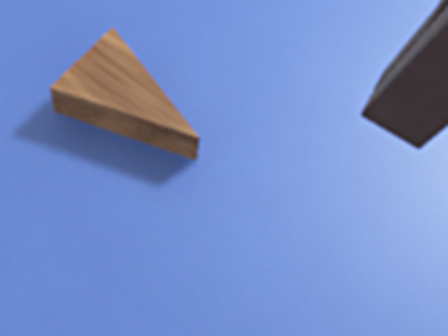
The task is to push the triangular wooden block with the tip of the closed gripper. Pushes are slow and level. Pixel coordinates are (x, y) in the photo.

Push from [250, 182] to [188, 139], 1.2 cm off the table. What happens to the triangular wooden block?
It slides along with almost no turn.
